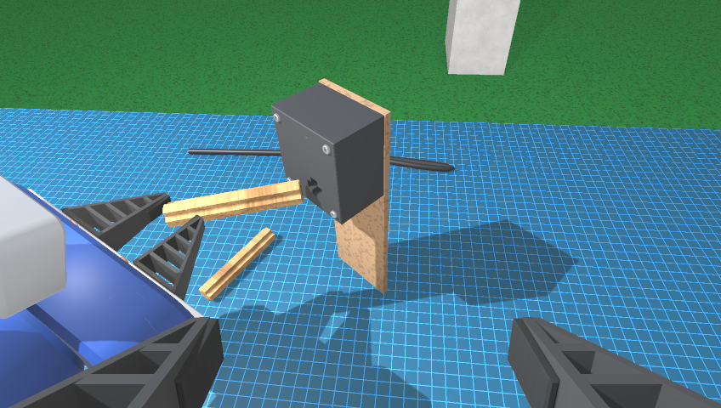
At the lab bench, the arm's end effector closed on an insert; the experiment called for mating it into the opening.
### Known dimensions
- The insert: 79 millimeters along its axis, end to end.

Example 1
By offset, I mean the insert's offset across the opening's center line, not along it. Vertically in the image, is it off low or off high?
High
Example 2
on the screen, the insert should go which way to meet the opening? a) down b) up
a
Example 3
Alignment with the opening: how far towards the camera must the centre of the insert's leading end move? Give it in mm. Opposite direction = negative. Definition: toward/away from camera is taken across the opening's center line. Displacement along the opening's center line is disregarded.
6.0
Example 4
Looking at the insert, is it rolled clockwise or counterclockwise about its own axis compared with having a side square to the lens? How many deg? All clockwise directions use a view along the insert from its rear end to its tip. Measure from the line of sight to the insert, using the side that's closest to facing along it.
counterclockwise, 34.5°
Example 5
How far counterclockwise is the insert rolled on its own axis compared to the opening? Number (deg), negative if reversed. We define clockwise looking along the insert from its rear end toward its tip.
-13.3
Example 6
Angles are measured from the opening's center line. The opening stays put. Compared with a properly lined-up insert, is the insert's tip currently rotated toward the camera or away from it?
The tip is rotated 26.6° toward the camera.
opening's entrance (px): [315, 188]
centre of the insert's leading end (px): [301, 191]
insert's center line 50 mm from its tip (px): [217, 206]
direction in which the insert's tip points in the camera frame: [0.98, -0.18, 0.07]
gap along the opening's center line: 5.8 mm
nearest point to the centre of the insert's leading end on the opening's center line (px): [307, 192]
